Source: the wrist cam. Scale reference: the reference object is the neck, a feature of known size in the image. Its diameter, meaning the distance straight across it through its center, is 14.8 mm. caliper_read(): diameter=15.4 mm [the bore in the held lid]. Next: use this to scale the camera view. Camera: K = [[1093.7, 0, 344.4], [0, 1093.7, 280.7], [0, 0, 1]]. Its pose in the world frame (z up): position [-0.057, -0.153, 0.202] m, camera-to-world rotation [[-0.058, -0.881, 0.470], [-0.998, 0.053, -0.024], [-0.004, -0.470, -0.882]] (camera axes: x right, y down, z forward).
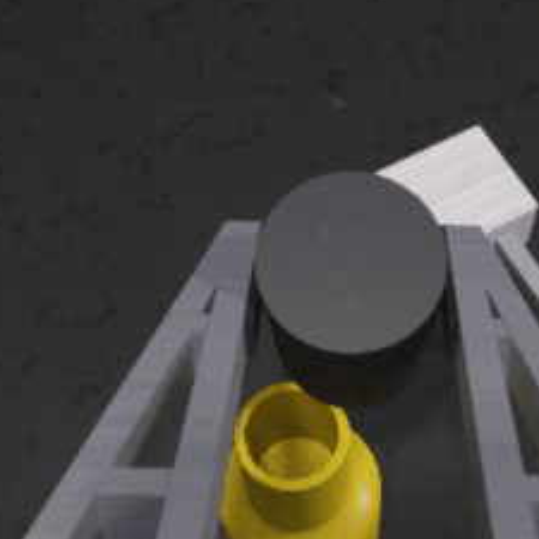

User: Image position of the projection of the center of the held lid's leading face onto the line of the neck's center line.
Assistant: [290, 425]

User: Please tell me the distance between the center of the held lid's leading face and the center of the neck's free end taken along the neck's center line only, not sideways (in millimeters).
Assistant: 3.2 mm

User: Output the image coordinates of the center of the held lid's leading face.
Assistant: [353, 332]

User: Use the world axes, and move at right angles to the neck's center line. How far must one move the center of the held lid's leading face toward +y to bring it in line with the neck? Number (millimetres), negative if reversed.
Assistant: 8.7

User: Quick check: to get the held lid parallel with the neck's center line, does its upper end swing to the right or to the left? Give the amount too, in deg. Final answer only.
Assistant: right, 1°

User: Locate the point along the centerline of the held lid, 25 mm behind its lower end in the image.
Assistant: [351, 271]

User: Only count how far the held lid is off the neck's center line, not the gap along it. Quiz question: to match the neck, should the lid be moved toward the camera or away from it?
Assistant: Toward it

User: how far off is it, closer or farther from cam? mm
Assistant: farther, 12.4 mm

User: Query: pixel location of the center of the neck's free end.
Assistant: [291, 434]

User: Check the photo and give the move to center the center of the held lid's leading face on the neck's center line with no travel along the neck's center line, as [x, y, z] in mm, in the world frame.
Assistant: [-12.4, 8.7, 0.0]

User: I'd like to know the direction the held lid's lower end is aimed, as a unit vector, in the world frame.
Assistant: [0.17, -0.02, -0.98]

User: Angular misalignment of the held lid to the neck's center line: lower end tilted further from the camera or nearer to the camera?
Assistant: further

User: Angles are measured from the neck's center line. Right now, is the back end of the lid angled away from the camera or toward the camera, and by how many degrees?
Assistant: Toward the camera, 10 degrees

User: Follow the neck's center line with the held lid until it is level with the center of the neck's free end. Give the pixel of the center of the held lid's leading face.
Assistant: [353, 342]

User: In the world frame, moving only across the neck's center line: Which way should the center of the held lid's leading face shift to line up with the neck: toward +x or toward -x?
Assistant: -x

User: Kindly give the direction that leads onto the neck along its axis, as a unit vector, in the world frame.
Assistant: [0.00, 0.00, -1.00]

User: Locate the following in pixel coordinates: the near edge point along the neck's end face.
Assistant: [293, 490]
